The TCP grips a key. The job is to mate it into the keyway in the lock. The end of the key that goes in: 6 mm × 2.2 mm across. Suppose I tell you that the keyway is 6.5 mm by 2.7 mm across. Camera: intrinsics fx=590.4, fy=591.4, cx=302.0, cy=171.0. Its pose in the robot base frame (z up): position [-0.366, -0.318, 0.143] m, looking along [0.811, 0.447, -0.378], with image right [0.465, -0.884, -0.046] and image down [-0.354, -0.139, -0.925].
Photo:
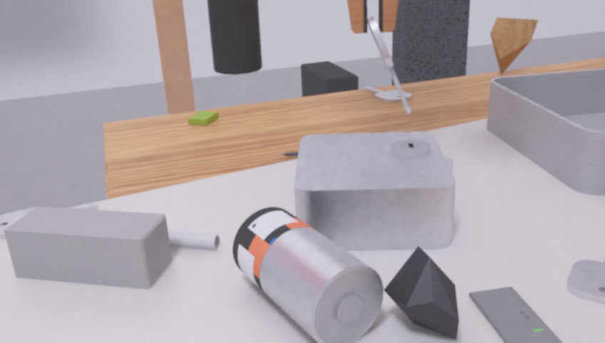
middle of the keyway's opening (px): [411, 145]
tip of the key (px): [409, 112]
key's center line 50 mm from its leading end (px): [372, 25]
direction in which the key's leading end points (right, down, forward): [0.40, 0.91, 0.10]
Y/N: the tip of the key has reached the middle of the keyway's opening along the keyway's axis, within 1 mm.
no
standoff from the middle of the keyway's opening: 15.3 mm
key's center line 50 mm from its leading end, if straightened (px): [411, 17]
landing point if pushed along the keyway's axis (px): [408, 139]
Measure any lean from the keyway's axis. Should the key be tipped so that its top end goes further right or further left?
right
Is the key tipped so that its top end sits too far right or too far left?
left
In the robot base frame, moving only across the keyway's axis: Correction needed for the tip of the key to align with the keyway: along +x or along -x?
-x
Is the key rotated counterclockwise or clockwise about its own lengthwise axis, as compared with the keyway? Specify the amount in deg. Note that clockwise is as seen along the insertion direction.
Hard to tell from this view: somewhere between 31 degrees clockwise and 10 degrees counterclockwise. I'd look again from closer, or from another side.
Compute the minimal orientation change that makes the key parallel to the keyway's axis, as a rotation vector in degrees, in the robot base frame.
[26, -3, 0]
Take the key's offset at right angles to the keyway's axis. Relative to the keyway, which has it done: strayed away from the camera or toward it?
away
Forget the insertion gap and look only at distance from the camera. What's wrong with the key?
Too far from the camera.
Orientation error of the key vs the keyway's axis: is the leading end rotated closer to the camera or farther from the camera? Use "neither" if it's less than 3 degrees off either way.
closer
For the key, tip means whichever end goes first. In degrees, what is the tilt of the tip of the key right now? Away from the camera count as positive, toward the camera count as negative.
-11°
